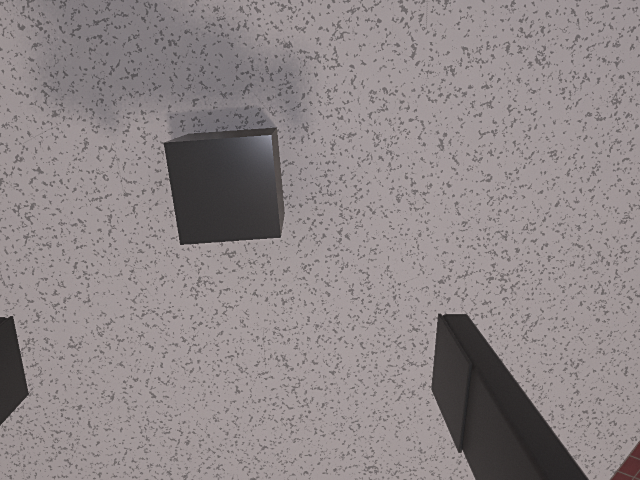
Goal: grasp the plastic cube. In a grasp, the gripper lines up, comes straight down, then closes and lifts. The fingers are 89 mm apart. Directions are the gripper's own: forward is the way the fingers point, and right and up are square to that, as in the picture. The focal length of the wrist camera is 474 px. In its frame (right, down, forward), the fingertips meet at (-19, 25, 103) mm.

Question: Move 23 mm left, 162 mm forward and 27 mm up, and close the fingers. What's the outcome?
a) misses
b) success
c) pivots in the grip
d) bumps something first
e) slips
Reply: b

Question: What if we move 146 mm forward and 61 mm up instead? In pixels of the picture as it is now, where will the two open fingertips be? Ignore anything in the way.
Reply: (175, 75) and (364, 77)

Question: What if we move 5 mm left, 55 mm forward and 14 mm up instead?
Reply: (96, 223) and (376, 223)

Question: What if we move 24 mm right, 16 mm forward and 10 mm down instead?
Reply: (160, 358) and (506, 355)
